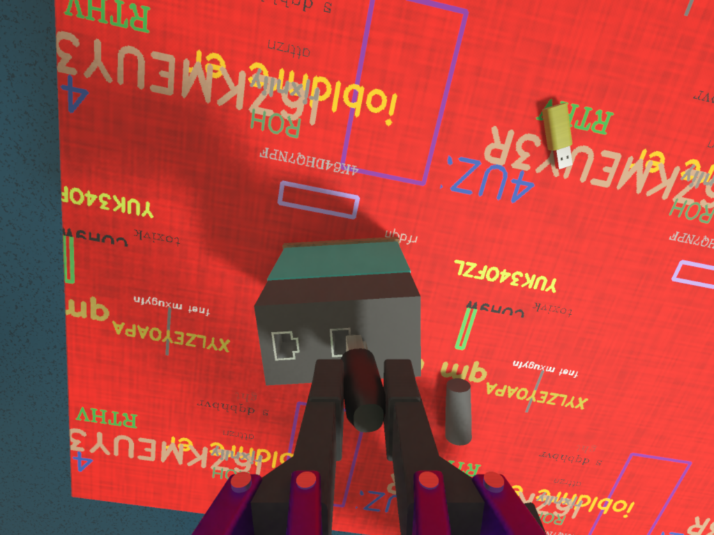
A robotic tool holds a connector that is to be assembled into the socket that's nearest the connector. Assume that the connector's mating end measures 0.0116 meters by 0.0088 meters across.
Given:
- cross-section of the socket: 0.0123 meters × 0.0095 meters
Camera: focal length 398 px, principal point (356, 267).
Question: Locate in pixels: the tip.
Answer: (353, 346)
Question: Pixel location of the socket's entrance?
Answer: (341, 342)
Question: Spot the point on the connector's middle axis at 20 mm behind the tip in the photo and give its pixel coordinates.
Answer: (358, 372)
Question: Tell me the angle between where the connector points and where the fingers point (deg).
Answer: 7
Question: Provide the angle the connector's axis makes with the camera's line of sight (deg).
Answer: 30
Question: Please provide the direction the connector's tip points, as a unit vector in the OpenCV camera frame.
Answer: [-0.12, -0.32, 0.94]
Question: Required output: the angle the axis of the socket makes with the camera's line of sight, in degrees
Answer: 29
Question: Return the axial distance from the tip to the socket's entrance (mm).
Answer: 1.6
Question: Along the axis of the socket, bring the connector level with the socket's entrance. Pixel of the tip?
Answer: (353, 344)
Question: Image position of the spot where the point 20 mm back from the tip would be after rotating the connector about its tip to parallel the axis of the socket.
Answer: (353, 372)
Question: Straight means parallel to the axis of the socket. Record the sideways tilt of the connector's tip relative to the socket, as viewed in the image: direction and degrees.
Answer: Left, 6°
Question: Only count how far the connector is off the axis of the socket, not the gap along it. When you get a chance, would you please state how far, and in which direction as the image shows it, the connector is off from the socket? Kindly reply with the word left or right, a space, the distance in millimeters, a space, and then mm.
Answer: right 5.4 mm
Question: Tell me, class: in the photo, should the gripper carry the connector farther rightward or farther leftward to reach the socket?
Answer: It should carry it farther leftward.
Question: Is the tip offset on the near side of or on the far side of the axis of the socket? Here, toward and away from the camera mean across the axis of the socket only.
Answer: far side
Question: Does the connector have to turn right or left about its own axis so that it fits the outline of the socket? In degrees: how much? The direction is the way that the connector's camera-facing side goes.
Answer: 3° left
